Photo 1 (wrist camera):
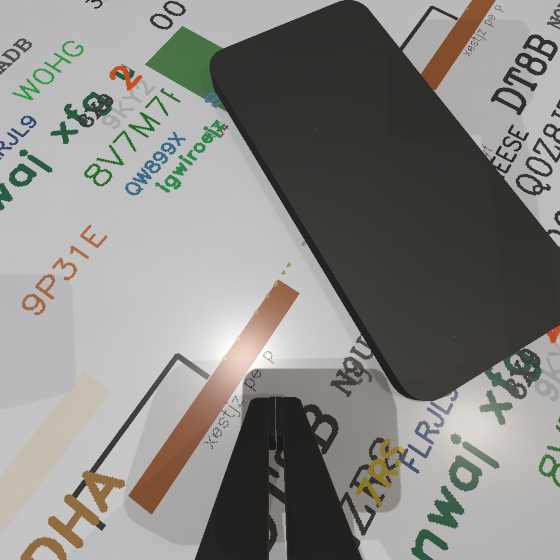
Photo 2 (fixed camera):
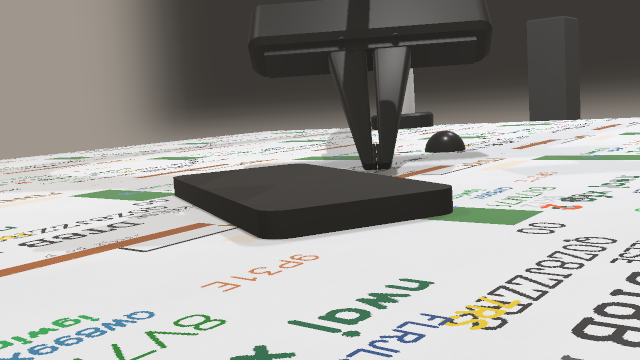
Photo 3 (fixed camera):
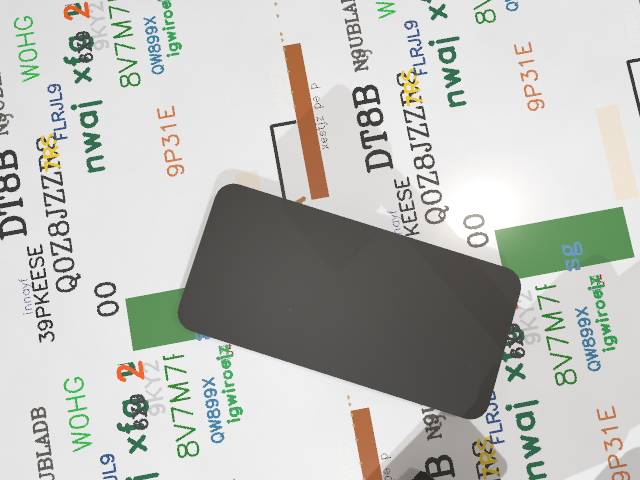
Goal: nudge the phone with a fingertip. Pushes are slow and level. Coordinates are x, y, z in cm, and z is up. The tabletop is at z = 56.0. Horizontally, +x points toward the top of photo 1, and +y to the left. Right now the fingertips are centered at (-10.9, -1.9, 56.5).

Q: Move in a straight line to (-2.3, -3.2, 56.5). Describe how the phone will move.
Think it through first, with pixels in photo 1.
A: The push goes from (275, 403) to (311, 164).
In photo 1, it goes mostly up.
The center of mass is at (378, 173).
The push's line passes left of the center of mass.
Pushing up, left of the center of mass, turns it clockwise.
Answer: It slides, and turns clockwise by about 10° (seen from above).
